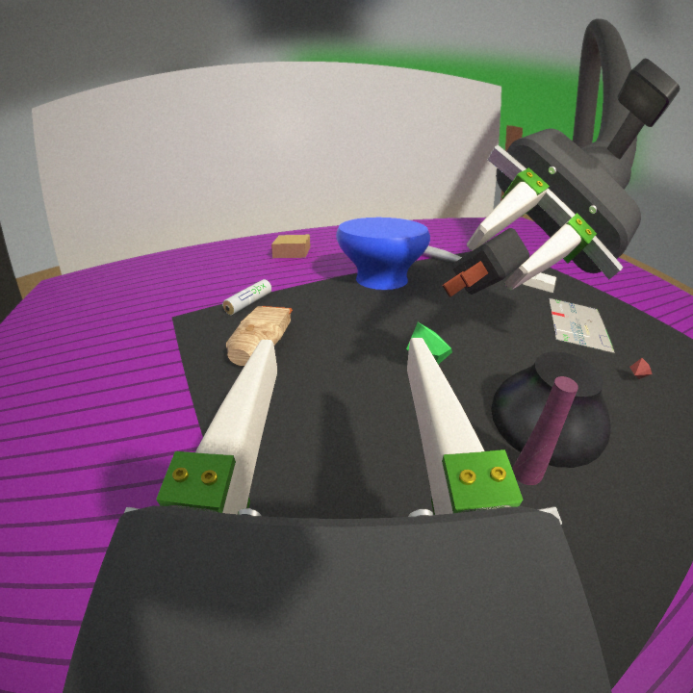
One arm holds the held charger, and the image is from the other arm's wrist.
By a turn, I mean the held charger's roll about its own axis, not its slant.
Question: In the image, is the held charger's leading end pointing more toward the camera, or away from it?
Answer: toward

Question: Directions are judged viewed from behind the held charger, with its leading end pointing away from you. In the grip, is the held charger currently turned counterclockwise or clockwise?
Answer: counterclockwise

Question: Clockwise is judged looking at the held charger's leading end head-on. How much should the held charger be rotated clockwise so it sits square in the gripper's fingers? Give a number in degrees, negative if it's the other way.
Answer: -16
